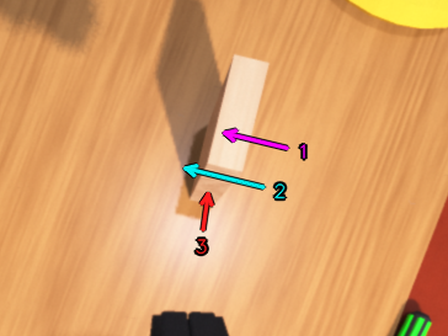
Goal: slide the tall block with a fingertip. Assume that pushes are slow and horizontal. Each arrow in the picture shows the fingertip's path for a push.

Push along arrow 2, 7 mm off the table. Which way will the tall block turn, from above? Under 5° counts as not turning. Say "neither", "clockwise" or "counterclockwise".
clockwise

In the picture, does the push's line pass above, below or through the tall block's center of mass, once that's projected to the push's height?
Below it

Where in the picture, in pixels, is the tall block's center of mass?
[222, 143]

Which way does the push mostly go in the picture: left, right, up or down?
left
